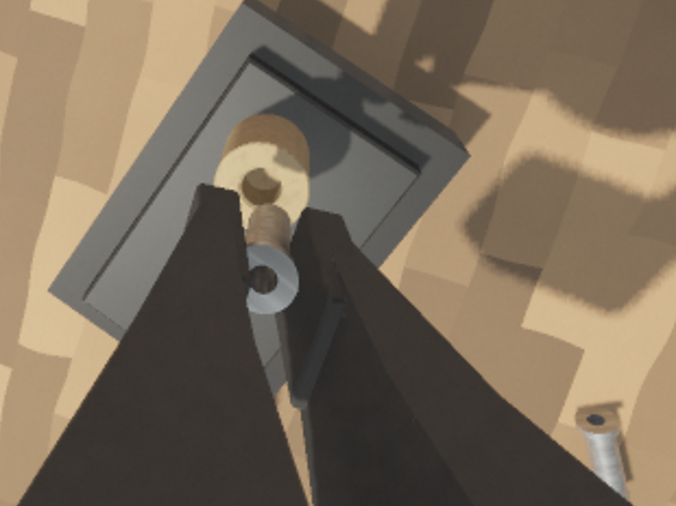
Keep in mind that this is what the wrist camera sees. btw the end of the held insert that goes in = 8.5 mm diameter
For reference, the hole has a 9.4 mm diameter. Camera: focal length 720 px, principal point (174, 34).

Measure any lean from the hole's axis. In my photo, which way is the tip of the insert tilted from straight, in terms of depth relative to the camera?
Away from the camera

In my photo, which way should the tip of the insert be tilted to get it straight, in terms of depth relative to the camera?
Toward the camera

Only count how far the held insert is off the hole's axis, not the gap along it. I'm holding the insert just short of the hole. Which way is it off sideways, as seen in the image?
Right.

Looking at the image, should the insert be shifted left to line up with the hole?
Yes

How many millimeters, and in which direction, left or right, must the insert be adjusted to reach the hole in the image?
2.8 mm, left

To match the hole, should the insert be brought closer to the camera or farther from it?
Farther
